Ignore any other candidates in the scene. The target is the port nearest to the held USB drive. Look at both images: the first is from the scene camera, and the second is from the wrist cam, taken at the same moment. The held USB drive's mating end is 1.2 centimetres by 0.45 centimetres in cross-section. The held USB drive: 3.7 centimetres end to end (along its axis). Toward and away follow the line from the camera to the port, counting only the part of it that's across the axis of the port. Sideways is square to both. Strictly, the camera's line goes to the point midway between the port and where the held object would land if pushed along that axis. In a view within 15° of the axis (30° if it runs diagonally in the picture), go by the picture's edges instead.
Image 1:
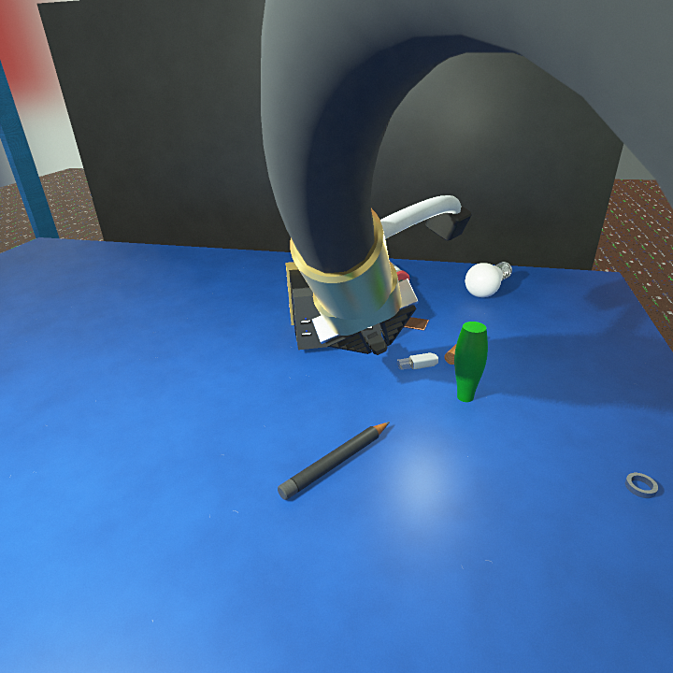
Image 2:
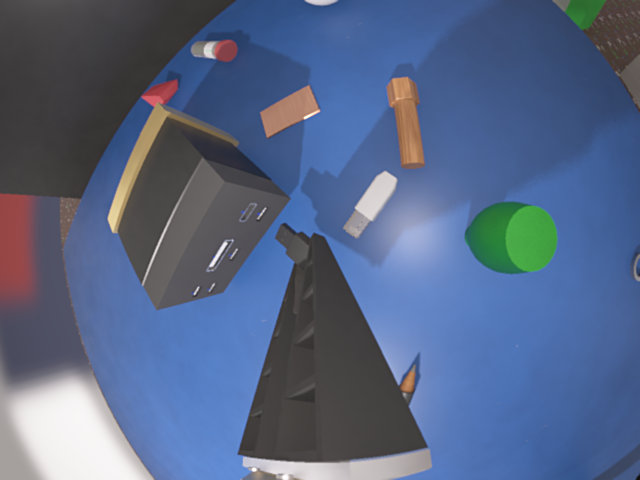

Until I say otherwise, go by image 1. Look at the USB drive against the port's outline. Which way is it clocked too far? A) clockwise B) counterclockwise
B

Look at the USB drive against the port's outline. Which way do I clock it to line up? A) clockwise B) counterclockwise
A

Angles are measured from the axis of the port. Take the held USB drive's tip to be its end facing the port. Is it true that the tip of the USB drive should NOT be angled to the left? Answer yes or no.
yes

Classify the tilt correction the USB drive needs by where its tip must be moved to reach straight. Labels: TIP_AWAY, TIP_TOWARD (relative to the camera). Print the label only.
TIP_AWAY

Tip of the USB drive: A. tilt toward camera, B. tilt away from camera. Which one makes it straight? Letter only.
B

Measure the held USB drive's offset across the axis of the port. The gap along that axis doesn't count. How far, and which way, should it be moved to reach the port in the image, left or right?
1.5 mm left
